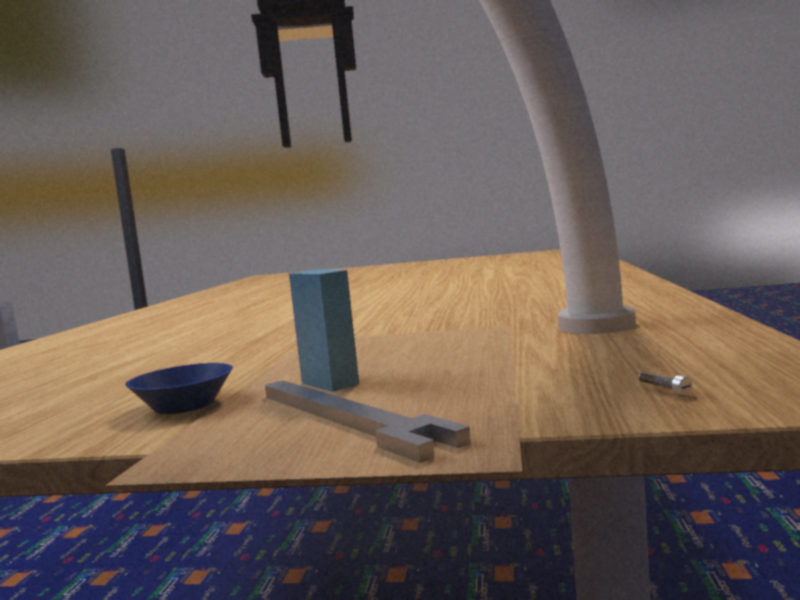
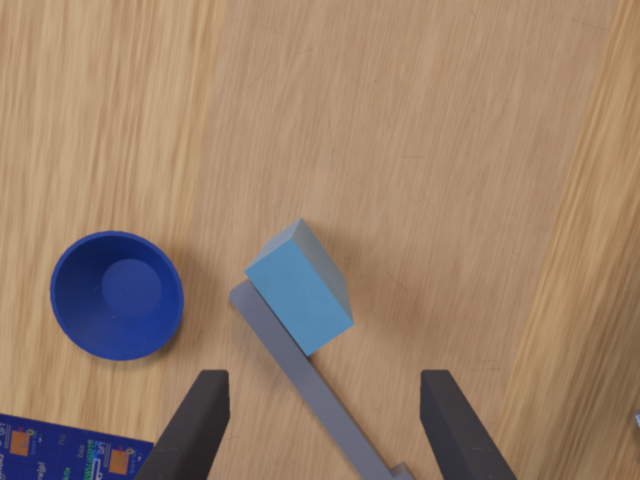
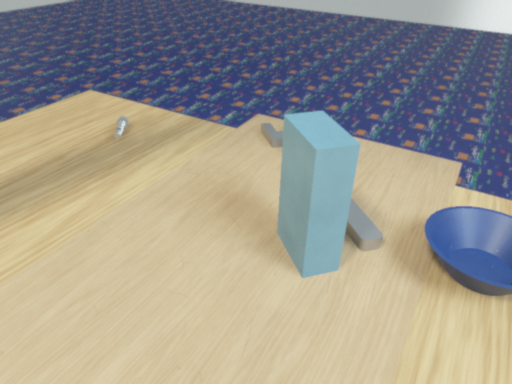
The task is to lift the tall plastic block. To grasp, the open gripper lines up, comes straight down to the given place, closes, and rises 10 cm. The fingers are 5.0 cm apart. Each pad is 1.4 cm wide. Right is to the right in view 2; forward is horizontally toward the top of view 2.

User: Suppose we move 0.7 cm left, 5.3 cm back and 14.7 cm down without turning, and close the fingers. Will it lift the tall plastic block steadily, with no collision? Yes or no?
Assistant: No
